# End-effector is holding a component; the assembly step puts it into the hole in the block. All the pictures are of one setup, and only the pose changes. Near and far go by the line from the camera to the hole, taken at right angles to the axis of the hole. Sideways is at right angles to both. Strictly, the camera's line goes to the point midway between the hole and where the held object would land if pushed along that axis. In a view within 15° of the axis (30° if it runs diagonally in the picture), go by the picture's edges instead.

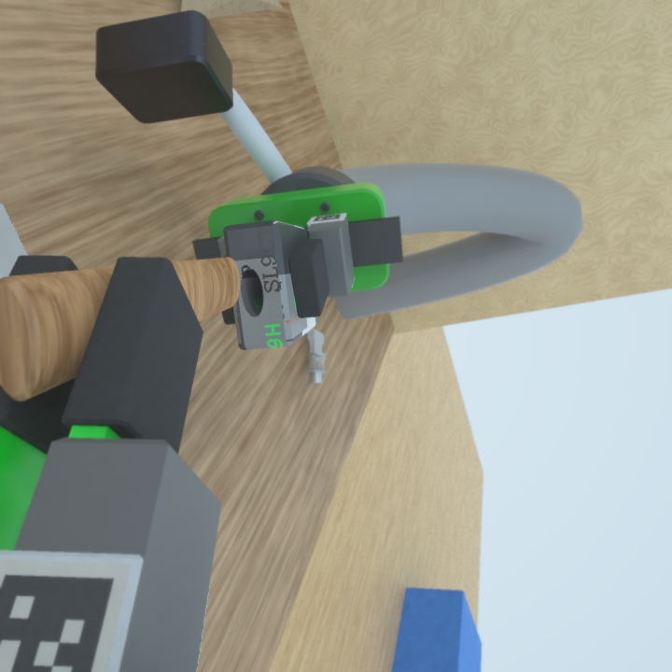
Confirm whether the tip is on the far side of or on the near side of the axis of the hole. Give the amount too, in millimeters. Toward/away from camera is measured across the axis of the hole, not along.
Far side, 3.0 mm

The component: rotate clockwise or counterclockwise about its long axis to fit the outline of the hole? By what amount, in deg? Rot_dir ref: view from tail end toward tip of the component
Counterclockwise, 7°
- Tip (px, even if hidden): (229, 282)
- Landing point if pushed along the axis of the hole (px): (241, 280)

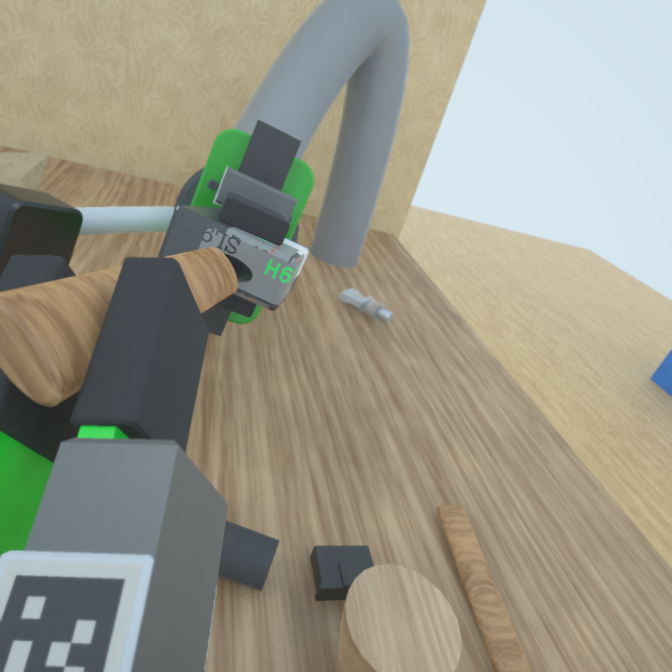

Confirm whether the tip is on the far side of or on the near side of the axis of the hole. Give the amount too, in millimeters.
Far side, 0.3 mm

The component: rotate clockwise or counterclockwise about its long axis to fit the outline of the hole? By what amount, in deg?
Counterclockwise, 38°
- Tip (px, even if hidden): (222, 269)
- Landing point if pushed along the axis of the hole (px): (227, 267)

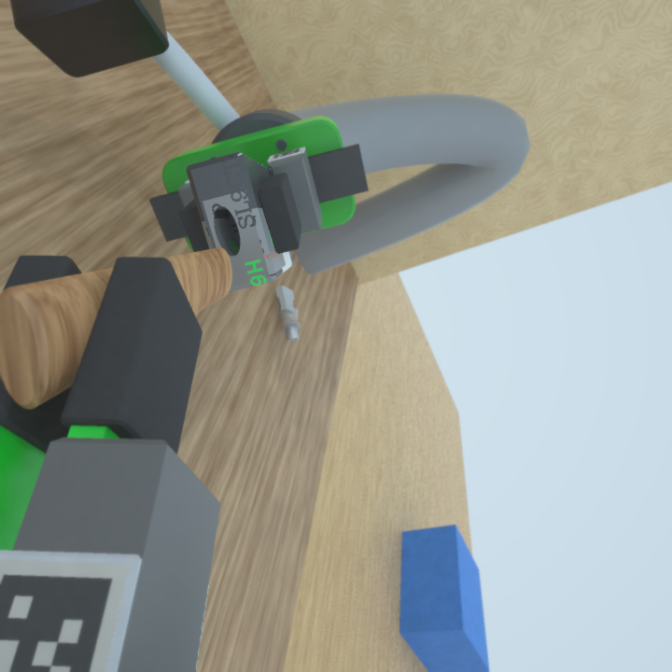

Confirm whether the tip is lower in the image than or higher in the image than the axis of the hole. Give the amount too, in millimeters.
Lower, 13.2 mm

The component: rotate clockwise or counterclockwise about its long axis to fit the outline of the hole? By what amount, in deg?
Counterclockwise, 14°
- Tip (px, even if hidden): (221, 272)
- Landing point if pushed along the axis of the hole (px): (229, 268)

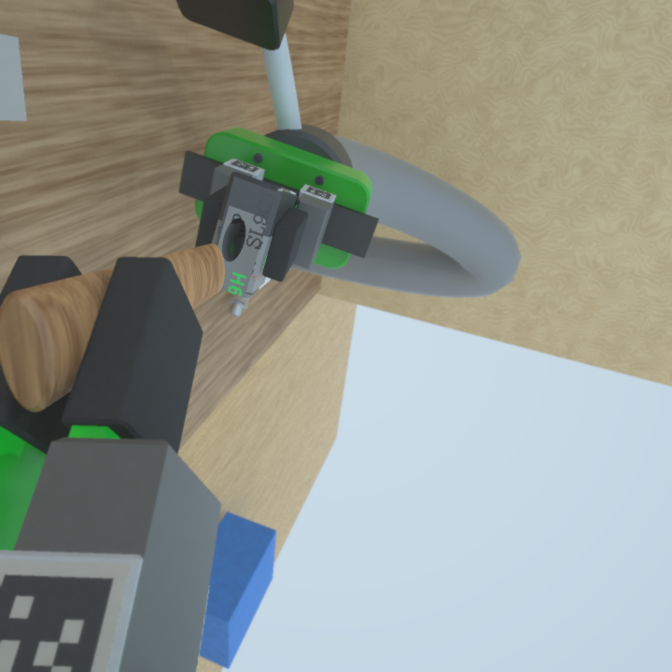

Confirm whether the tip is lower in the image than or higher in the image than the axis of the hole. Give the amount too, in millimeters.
Lower, 7.9 mm

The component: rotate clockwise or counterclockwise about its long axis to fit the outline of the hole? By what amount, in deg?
Clockwise, 18°
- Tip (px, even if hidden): (214, 268)
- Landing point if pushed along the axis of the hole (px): (234, 260)

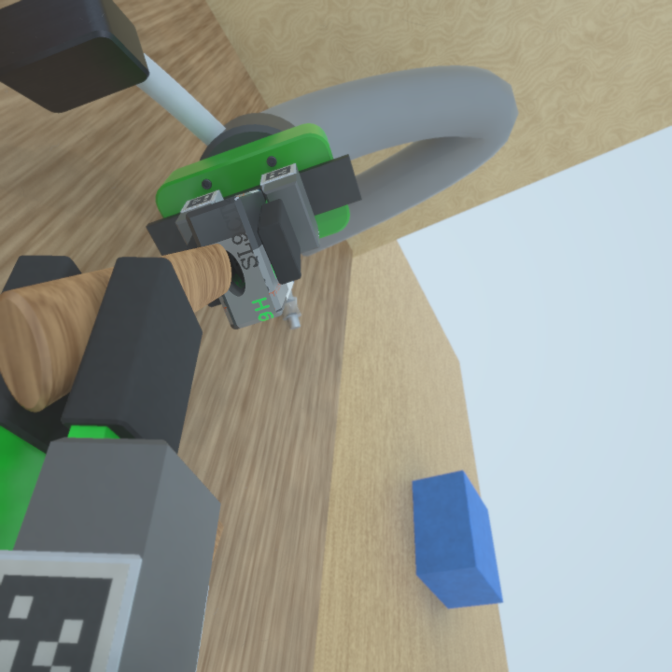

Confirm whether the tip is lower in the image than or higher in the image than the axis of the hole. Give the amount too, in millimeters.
Higher, 4.2 mm

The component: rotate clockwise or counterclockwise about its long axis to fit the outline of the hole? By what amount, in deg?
Counterclockwise, 14°
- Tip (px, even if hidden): (220, 268)
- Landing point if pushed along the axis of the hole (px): (228, 262)

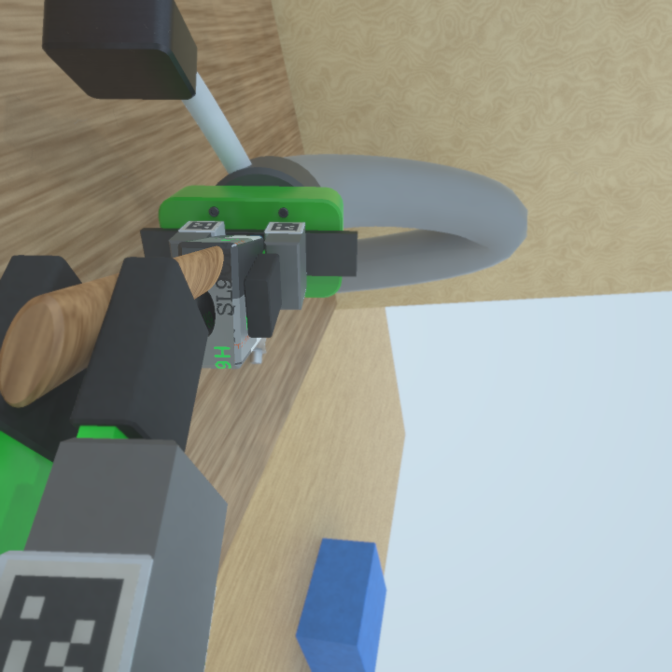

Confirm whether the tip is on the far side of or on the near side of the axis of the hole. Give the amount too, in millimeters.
Near side, 11.8 mm

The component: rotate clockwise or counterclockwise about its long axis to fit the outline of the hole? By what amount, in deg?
Counterclockwise, 25°
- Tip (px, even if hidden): (210, 269)
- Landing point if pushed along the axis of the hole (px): (213, 267)

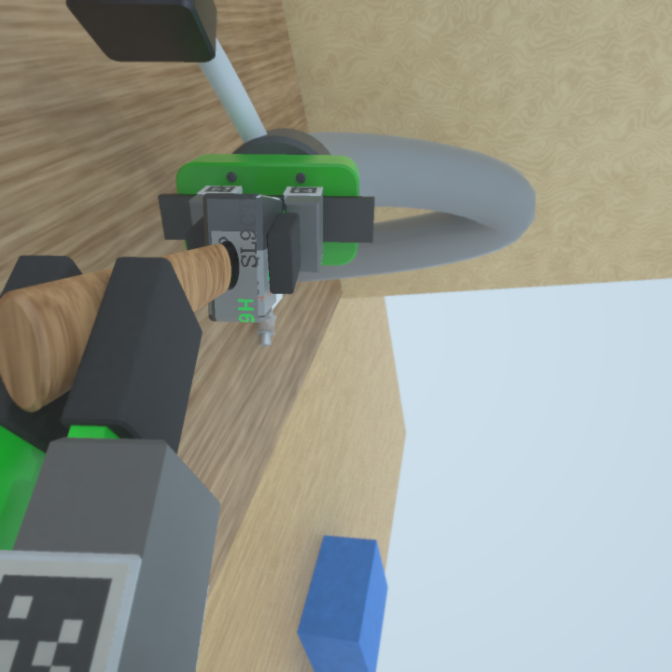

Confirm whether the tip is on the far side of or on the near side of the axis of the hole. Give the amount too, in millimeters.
0.0 mm

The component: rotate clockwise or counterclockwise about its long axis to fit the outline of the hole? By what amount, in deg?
0°
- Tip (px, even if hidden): (220, 268)
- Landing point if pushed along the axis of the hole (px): (228, 265)
